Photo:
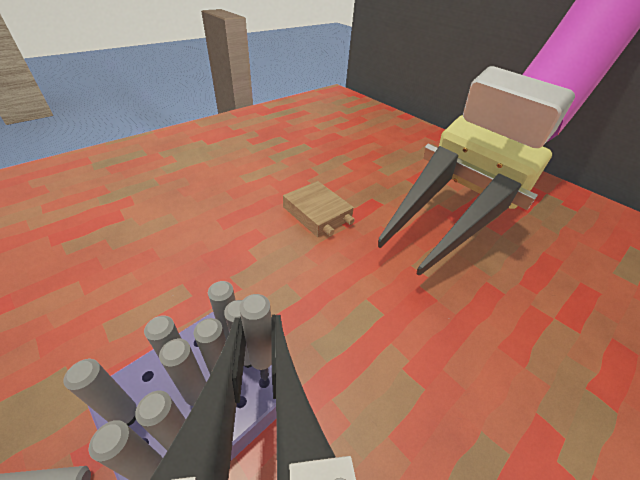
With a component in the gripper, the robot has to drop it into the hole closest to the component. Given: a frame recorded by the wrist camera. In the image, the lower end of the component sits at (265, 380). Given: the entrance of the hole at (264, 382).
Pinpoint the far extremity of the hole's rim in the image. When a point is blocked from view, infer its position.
(263, 377)
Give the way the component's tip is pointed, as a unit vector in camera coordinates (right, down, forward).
[-0.06, 0.73, 0.68]
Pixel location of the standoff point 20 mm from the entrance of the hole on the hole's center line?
(262, 368)
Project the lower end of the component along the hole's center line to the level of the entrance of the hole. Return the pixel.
(265, 382)
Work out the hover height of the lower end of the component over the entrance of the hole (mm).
2.8 mm
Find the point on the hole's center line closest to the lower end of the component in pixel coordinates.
(264, 380)
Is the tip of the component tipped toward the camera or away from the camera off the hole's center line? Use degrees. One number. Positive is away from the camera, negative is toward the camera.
-0.1
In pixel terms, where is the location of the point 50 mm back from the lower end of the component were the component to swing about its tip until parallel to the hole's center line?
(259, 339)
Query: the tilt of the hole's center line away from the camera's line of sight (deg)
22.6°
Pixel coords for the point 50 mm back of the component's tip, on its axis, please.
(259, 339)
